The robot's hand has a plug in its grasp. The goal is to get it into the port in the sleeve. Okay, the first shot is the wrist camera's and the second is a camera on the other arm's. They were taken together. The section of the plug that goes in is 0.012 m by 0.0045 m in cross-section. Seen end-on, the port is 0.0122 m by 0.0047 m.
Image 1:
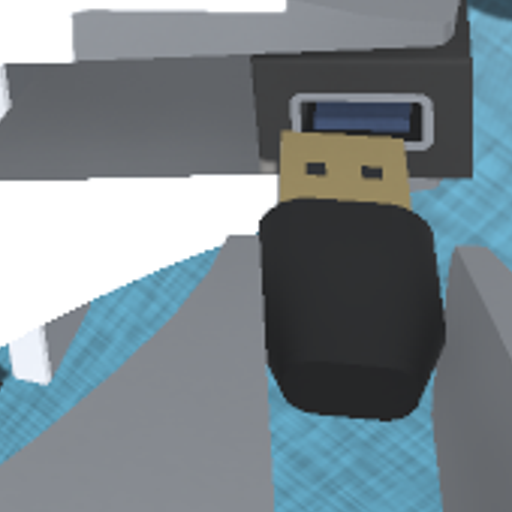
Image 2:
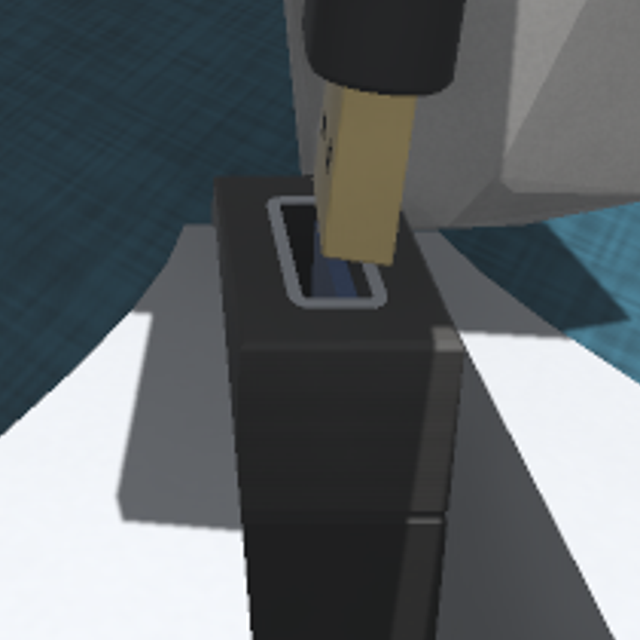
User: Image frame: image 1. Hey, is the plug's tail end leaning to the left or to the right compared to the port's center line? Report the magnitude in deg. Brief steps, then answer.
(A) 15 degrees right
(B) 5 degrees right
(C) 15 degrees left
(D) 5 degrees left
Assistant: Tip at (340, 150)
20 mm back along its center line: (346, 302)
If it were straight, that would be at (326, 285)
The difference has a component of 21.6 px to the right
At about 12.06 px/mm, that's 21.6 / 12.06 = 1.8 mm
Its tail end leans asin(1.8 / 20) = 5° that way, so its tip points to the left
So: B

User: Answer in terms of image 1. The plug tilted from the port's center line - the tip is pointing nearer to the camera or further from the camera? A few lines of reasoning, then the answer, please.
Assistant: If it were straight, the plug would be seen about 35° from end-on
It's seen about 40° from end-on
Its tail end leans 40 - 35 = 5° further from the camera, so its tip points nearer to the camera
So: nearer

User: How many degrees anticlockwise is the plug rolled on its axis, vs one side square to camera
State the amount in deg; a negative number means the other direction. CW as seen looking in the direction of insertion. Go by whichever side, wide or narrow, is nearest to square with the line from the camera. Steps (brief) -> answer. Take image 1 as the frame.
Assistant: Across its tip, its midline runs from (280, 146) to (402, 154)
Square to the camera, that would run from (280, 151) to (402, 150)
So it's rolled about 6° clockwise
So: -6

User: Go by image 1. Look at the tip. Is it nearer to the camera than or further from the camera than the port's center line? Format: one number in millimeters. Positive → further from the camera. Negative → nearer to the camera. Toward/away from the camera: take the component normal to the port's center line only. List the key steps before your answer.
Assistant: Image 1: tip at (340, 150), port at (361, 121)
Image 2: tip at (349, 221), port at (323, 247)
Let g be the gap along the axis, d the offset away from image 1's camera, and s the offset to the right in image 1
s ≈ -1.7 mm
In image 1 it looks 3.1 mm out along the axis: 0.55 g + 0.84 d + 0.01 s = 3.1
In image 2 it looks 2.0 mm out along the axis: 0.85 g + 0.04 d + 0.53 s = 2.0
Solving: g = 3.3 mm, d = 1.5 mm
So: +1.5

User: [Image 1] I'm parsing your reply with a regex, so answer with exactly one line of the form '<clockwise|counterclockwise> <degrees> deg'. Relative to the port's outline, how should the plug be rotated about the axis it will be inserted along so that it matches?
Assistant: counterclockwise 7 deg

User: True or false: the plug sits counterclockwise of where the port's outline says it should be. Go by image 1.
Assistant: False.
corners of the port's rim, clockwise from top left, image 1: (299, 100), (422, 102), (423, 142), (302, 139)
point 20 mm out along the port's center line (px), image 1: (350, 248)
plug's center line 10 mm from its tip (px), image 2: (368, 85)
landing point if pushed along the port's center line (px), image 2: (347, 263)
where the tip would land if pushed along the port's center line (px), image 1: (342, 132)

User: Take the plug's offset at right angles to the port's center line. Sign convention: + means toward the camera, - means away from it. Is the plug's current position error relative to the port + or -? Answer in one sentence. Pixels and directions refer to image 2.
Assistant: The error is +.

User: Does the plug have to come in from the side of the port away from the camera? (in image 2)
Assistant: No
